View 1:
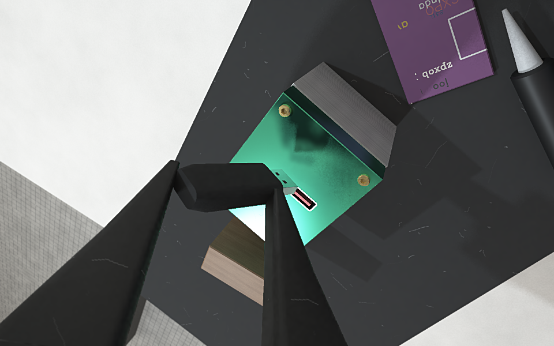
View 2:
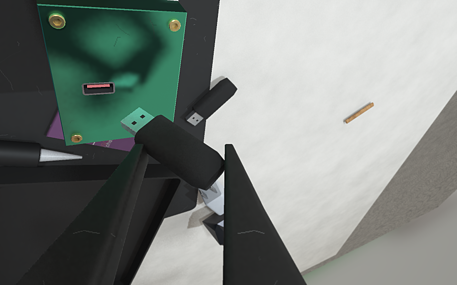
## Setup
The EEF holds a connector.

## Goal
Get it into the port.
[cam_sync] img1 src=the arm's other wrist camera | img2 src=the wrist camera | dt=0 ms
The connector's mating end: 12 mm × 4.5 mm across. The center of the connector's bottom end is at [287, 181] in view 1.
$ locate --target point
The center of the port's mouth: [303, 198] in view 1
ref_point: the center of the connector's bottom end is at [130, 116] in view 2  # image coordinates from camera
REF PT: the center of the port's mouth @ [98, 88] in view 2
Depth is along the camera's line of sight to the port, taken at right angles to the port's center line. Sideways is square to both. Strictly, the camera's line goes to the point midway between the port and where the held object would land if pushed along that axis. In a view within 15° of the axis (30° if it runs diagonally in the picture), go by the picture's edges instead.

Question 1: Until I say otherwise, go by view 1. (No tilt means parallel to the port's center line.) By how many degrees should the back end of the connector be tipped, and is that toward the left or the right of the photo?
30.2°, toward the right.
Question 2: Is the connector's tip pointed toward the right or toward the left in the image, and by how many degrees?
Toward the right, 30.2°
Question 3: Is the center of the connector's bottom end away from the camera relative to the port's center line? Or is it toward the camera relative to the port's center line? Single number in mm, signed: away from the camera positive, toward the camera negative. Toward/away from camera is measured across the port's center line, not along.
-11.1
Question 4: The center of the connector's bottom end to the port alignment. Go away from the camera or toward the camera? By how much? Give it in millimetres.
11.1 mm away
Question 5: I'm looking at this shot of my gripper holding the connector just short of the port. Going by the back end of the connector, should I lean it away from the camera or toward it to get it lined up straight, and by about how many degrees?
Away from the camera, 6.1°
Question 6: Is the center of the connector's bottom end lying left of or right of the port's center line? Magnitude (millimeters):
10.1 mm left
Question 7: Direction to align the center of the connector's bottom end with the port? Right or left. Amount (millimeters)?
10.1 mm right
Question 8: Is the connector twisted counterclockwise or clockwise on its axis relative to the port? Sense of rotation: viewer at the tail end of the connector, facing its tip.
counterclockwise
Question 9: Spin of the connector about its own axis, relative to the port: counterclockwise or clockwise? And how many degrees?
12.5° counterclockwise
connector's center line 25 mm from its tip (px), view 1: [244, 184]
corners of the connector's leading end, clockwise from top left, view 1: [281, 168], [298, 186], [293, 194], [277, 176]
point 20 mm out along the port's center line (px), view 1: [289, 221]
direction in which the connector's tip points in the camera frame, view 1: [0.68, -0.03, 0.73]
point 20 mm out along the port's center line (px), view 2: [106, 115]
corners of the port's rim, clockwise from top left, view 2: [83, 84], [113, 83], [113, 92], [84, 93]
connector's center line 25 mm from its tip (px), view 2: [169, 144]
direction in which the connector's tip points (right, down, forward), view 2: [-0.81, -0.52, 0.29]
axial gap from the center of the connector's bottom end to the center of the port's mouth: 11.4 mm
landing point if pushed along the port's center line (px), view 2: [125, 102]
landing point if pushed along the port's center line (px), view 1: [295, 170]
